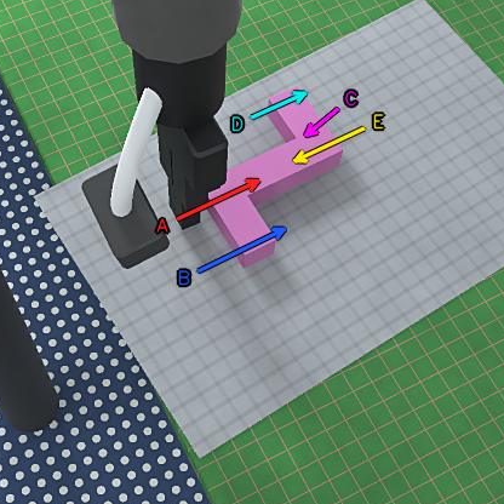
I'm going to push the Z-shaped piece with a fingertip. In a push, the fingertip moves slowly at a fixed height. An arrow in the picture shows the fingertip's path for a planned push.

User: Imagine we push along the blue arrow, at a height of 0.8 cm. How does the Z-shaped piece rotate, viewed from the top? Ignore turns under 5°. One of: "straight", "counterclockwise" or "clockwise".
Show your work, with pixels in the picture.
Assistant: The push goes from (198, 271) to (284, 229).
In the picture, it goes mostly right.
The center of mass is at (271, 174).
The push's line passes below the center of mass.
Pushing right, below the center of mass, turns it counterclockwise.
Answer: counterclockwise
